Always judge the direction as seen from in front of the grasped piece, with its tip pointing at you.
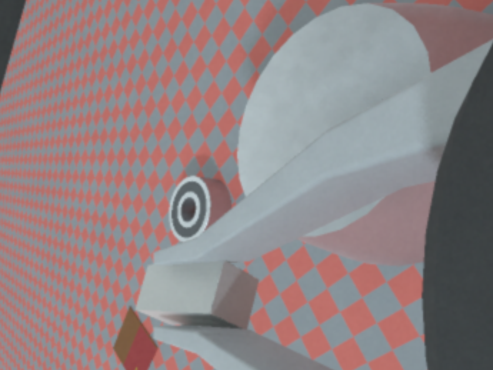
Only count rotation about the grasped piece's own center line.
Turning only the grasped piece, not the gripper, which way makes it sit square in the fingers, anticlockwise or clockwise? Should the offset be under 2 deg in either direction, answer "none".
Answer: Clockwise
